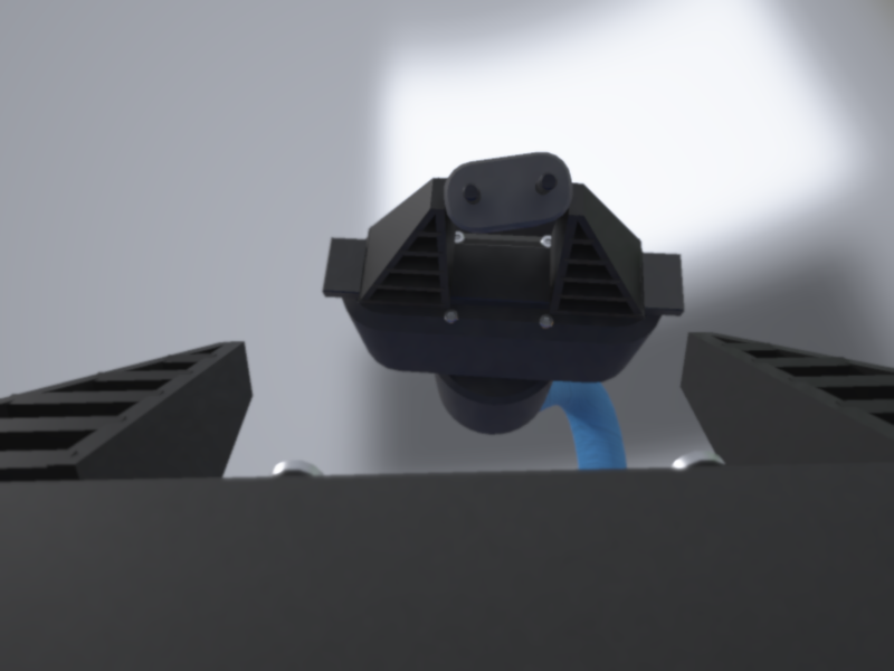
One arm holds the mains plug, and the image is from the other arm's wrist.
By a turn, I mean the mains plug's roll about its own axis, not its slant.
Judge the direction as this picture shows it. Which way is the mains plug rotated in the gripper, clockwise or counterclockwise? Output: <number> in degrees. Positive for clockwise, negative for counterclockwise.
-10
